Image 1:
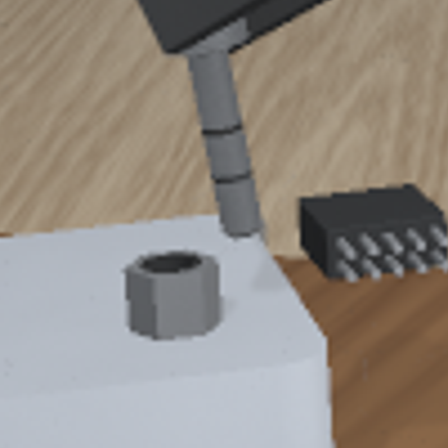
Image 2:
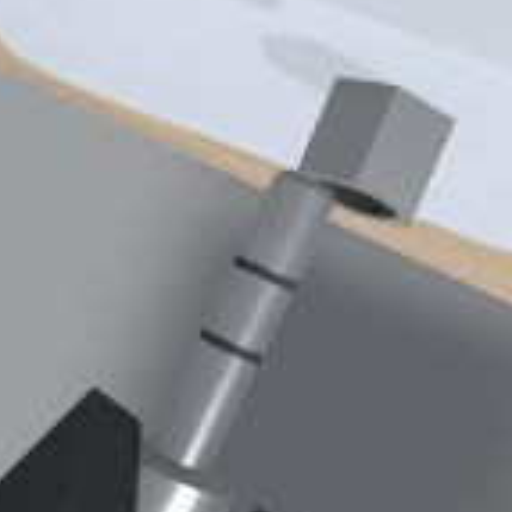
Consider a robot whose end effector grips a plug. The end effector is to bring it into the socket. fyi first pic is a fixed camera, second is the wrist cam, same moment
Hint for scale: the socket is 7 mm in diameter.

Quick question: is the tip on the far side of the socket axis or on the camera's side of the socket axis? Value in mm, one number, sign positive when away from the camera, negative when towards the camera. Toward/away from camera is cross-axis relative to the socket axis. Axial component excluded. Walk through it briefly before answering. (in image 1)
Image 1: tip at (244, 234), socket at (171, 263)
Image 2: tip at (309, 179), socket at (354, 199)
Let g be the gap along the axis, d the offset away from image 1's camera, and s the offset to the right in image 1
s ≈ 11.4 mm
In image 1 it looks 3.7 mm out along the axis: 0.96 g + 0.3 d = 3.7
In image 2 it looks -4.5 mm across the axis (right is positive): -1.0 d + 0.07 s = -4.5
Solving: g = 2.2 mm, d = 5.3 mm
So: 5.3
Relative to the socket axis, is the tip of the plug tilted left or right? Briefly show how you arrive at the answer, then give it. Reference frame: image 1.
Tip at (244, 234)
20 mm back along its center line: (218, 108)
If it were straight, that would be at (235, 107)
The difference has a component of 16.8 px left
At about 6.62 px/mm, that's 16.8 / 6.62 = 2.5 mm
Its tail end leans asin(2.5 / 20) = 7° that way, so its tip points right
So: Right
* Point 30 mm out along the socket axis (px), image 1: (156, 70)
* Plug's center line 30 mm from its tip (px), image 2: (175, 464)
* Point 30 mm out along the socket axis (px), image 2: (239, 464)
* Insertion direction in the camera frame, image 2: [0.39, -0.92, -0.09]
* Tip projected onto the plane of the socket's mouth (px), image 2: (319, 156)
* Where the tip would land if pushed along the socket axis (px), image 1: (245, 248)
